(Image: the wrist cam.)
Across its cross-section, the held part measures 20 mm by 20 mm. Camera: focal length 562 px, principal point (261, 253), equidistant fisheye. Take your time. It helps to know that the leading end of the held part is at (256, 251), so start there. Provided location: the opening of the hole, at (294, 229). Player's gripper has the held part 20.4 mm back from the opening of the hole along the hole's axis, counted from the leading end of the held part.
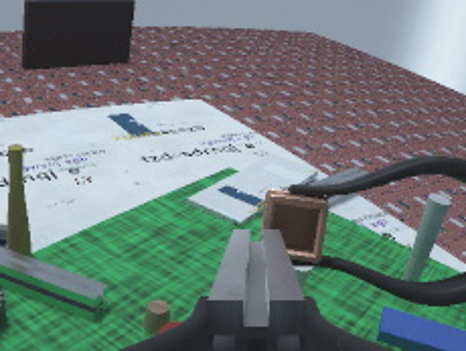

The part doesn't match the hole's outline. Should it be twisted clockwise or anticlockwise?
clockwise
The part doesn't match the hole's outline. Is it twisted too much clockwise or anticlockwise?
anticlockwise
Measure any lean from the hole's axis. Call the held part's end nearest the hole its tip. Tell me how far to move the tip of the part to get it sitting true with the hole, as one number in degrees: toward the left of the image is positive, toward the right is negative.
-2.4°
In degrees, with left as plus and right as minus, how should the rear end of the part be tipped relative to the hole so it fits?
+2.4°
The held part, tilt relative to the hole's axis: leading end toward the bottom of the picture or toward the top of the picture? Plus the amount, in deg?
Down, 1.1°
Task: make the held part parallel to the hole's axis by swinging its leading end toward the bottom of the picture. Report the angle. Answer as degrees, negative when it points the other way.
-1.1
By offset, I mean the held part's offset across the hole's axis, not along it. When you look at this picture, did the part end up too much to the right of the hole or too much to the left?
left
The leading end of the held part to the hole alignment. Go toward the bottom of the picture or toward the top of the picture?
Up
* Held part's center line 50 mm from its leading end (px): (256, 272)
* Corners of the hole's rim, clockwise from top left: (275, 203), (320, 209), (313, 254), (269, 247)
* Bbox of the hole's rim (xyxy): [269, 203, 320, 254]
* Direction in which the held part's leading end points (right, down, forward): [-0.01, -0.15, 0.99]
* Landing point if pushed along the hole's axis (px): (258, 244)
